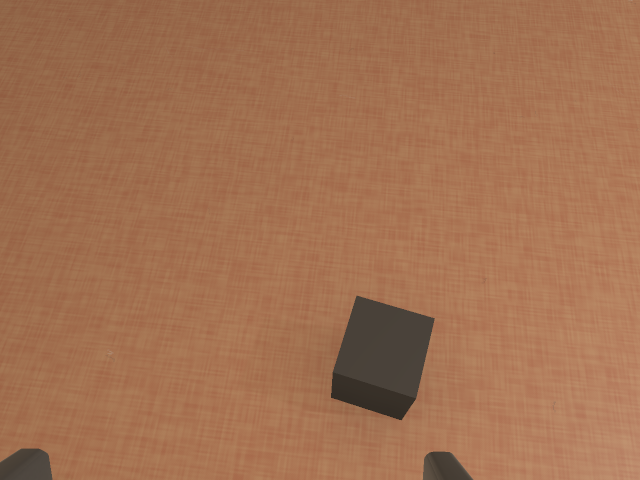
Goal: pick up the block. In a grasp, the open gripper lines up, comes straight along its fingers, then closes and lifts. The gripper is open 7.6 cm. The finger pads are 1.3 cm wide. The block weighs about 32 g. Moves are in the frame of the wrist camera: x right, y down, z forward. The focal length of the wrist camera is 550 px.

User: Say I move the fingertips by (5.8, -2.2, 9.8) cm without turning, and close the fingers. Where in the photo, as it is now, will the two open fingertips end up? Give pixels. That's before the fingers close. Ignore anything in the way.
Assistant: (327, 308) and (525, 309)

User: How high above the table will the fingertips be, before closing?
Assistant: 3.3 cm

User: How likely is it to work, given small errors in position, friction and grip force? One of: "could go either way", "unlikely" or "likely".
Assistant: likely
